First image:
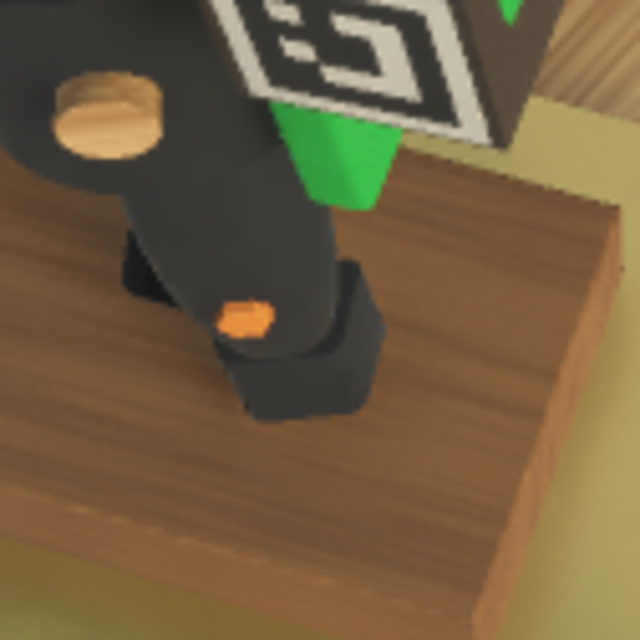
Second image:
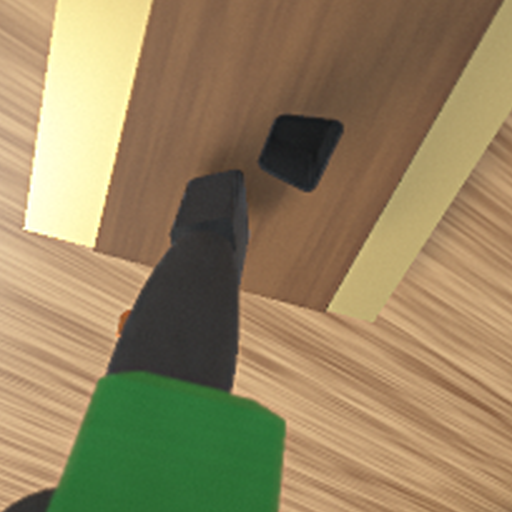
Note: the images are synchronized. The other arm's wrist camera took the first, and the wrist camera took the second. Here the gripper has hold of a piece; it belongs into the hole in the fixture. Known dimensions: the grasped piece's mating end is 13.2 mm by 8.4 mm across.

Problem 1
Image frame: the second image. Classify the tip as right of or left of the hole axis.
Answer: Left
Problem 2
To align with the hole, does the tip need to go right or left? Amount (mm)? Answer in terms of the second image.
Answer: Right, 9.4 mm
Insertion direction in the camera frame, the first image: [-0.03, 0.48, 0.88]
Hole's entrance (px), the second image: (298, 150)
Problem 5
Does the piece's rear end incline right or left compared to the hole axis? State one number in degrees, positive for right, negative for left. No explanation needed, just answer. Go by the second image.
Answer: 1
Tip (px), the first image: (309, 374)
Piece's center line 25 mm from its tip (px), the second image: (182, 341)
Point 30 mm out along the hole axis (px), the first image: (145, 81)
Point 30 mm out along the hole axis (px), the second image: (269, 337)
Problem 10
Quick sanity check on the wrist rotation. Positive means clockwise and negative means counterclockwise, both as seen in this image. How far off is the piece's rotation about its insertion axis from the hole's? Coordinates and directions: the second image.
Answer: -21°
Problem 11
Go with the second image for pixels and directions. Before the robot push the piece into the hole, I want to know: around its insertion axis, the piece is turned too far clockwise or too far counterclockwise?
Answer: Too far counterclockwise
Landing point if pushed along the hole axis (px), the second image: (220, 197)
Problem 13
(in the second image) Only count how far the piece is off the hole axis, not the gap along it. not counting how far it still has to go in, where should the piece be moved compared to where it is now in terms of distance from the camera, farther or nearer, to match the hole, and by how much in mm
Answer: nearer, 12.0 mm
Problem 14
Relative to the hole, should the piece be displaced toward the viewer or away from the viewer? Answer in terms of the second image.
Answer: Toward the viewer
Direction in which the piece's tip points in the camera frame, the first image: [0.08, 0.50, 0.86]
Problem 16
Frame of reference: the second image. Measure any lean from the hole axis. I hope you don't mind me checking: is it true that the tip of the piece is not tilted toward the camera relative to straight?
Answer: Yes
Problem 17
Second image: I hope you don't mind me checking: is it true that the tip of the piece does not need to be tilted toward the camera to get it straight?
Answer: No
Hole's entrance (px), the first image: (197, 259)
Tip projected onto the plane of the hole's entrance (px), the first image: (310, 381)
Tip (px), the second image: (219, 204)
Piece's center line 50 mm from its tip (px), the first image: (155, 50)
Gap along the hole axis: 1.4 mm
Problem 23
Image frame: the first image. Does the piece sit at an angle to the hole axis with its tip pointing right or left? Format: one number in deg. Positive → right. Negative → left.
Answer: 6
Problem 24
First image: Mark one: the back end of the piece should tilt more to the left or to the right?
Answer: right
